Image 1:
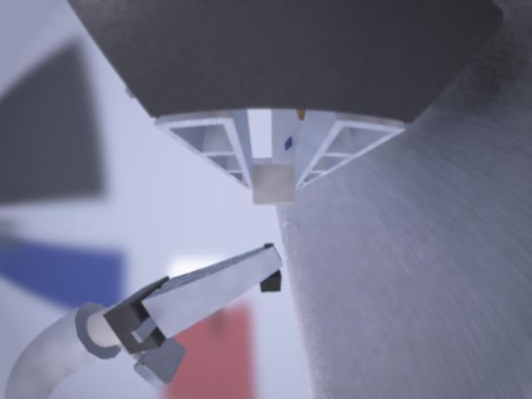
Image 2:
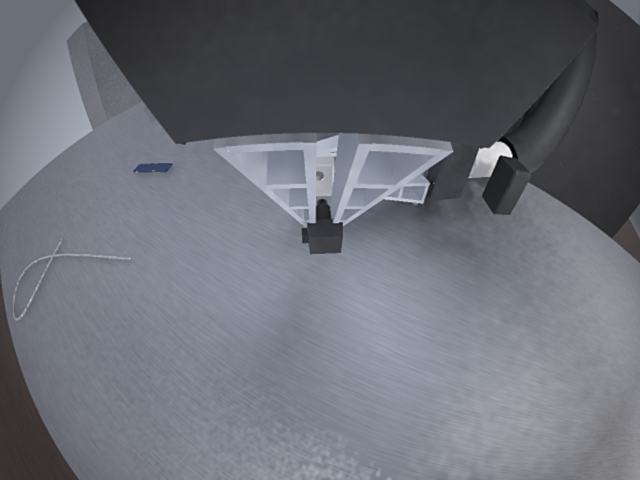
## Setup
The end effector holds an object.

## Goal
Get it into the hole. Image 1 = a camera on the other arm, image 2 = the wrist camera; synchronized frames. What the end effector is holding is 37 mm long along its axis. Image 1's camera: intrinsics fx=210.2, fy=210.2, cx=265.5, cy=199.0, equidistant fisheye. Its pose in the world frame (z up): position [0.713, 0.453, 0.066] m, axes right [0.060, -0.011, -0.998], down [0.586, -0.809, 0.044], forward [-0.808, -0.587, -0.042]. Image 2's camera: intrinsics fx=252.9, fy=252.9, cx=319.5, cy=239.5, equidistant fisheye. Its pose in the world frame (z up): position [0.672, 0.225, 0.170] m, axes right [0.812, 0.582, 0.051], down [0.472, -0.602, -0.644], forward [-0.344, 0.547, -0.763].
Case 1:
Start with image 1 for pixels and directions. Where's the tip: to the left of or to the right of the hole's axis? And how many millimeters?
Right, 2.1 mm
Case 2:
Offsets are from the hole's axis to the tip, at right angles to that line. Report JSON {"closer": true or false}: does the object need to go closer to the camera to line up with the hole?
{"closer": false}
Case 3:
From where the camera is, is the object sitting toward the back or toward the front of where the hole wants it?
front
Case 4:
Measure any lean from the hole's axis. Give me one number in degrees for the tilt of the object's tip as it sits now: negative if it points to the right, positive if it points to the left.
+2°
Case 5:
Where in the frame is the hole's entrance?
[266, 204]
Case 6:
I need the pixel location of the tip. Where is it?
[268, 243]
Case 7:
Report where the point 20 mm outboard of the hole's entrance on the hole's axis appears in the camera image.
[266, 230]
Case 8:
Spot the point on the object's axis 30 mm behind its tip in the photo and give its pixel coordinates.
[270, 280]
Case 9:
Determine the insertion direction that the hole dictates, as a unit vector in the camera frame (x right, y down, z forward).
[0.00, -1.00, 0.03]
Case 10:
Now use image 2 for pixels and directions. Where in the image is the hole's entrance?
[318, 175]
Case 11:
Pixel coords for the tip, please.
[322, 202]
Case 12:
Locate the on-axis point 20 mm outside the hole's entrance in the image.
[319, 191]
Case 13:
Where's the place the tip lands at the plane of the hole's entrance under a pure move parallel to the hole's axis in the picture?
[320, 178]
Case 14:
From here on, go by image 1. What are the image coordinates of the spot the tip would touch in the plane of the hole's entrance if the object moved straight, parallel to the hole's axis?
[268, 204]
